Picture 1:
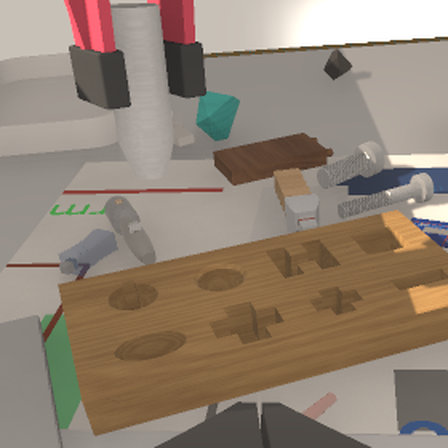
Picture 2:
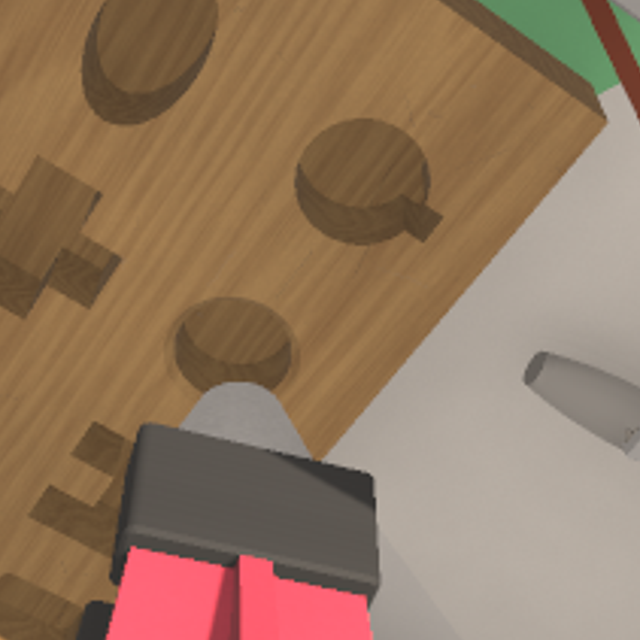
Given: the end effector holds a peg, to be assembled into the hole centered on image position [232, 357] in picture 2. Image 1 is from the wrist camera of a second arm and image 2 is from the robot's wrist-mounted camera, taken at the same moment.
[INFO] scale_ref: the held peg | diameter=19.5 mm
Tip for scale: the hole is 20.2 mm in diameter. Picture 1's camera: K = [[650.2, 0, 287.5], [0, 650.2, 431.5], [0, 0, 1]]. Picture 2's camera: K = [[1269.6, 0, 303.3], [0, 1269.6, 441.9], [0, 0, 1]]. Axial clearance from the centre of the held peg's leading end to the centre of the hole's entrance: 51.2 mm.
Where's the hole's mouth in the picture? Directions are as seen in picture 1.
[220, 276]
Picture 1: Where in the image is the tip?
[151, 175]
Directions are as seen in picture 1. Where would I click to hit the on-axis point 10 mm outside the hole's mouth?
[217, 255]
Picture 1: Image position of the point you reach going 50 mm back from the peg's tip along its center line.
[128, 12]
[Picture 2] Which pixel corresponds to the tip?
[239, 416]
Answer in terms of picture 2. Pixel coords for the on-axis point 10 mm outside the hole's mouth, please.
[227, 388]
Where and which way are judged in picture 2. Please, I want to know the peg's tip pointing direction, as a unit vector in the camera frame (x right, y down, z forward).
[0.00, -0.66, 0.75]
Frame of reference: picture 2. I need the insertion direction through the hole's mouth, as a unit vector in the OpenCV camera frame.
[0.03, -0.57, 0.82]
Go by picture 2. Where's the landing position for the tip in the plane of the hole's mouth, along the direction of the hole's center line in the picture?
[263, 237]
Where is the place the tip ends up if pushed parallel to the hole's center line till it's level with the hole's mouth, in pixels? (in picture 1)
[175, 296]
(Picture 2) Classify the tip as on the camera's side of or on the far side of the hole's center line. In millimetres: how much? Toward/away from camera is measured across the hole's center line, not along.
Camera's side, 23.0 mm
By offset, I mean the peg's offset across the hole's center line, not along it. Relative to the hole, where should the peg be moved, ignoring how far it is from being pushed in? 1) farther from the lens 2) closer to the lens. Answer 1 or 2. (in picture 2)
1
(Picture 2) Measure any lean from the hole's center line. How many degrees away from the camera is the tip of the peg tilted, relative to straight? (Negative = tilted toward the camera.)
-6°
